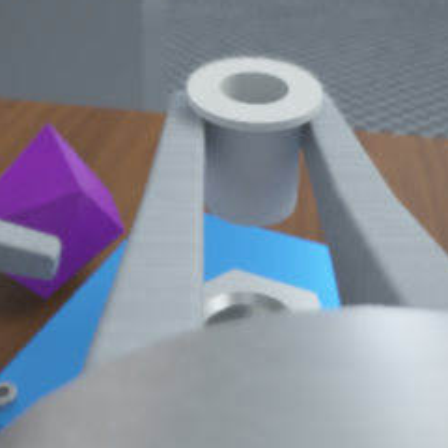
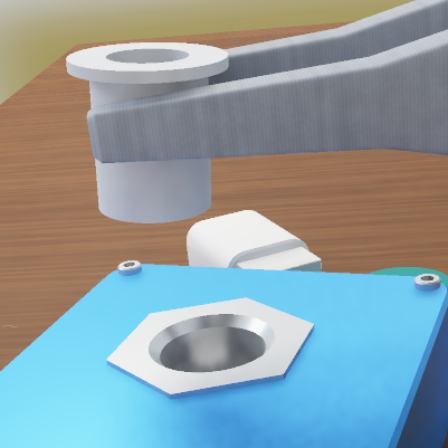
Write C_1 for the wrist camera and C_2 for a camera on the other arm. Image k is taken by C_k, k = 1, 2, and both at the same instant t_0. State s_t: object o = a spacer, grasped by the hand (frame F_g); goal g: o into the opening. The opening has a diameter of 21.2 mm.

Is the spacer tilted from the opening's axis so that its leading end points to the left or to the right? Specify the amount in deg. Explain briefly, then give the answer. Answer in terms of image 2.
Leading end at [155, 204]
20 mm back along its center line: [149, 95]
If it were straight, that would be at [140, 96]
The difference has a component of 9.7 px to the right
At about 5.71 px/mm, that's 9.7 / 5.71 = 1.7 mm
Its tail end leans asin(1.7 / 20) = 5° that way, so its leading end points to the left
Final answer: 5° left
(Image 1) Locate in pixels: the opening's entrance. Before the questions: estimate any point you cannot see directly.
[247, 330]
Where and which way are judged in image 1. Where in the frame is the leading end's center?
[249, 195]
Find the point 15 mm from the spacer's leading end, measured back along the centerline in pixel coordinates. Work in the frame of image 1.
[252, 137]
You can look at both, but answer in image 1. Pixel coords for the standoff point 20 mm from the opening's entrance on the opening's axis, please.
[250, 252]
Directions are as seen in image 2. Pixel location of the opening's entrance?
[211, 341]
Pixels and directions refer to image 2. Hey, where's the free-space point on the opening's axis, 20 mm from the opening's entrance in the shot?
[200, 247]
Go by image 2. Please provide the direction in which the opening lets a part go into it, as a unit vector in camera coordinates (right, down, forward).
[0.09, 0.90, 0.43]
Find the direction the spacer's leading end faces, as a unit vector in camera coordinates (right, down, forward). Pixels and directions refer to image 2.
[0.01, 0.91, 0.42]
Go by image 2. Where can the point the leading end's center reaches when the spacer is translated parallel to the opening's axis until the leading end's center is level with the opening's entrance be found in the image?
[175, 346]
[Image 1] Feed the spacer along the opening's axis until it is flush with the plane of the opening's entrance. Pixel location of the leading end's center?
[245, 307]
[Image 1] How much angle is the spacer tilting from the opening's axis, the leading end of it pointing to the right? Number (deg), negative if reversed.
-1
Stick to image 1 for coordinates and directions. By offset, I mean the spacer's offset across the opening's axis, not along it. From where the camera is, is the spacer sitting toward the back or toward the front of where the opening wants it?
back
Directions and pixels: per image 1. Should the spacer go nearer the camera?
Yes
